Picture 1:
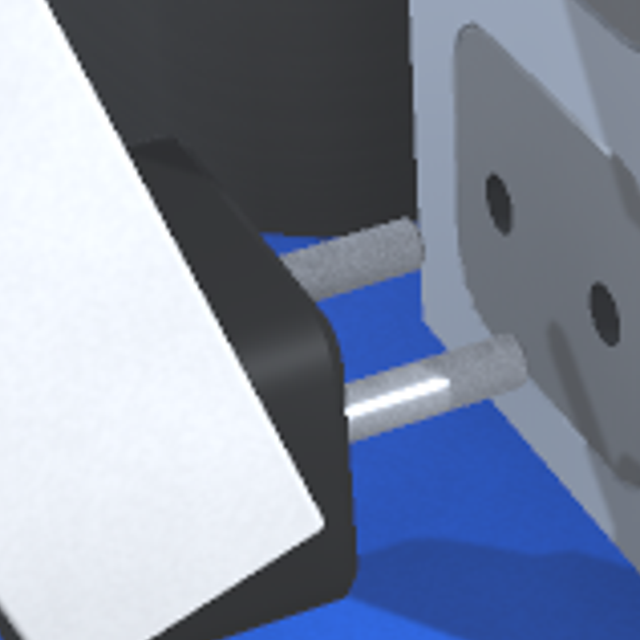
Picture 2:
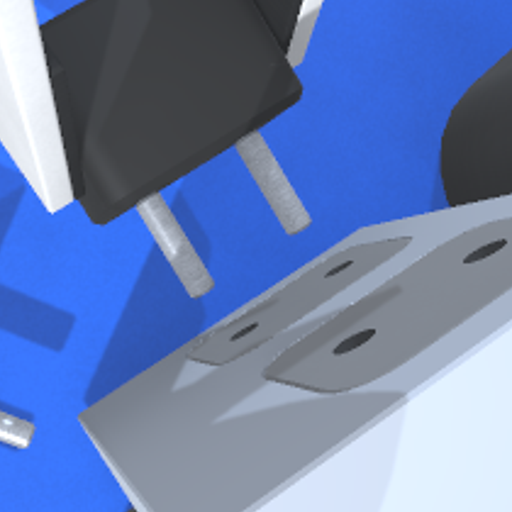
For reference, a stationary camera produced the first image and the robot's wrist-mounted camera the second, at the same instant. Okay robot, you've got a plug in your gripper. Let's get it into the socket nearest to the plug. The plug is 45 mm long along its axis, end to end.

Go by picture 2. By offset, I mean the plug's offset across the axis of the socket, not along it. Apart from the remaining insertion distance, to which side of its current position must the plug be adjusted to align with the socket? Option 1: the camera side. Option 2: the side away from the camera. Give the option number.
2
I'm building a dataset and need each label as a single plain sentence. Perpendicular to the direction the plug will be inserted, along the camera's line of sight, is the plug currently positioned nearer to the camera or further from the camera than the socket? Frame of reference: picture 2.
It is positioned nearer to the camera.
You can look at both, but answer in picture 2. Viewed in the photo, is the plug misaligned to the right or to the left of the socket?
Left
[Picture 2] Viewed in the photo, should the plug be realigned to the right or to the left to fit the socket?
Right
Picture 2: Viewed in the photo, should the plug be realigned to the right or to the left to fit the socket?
Right
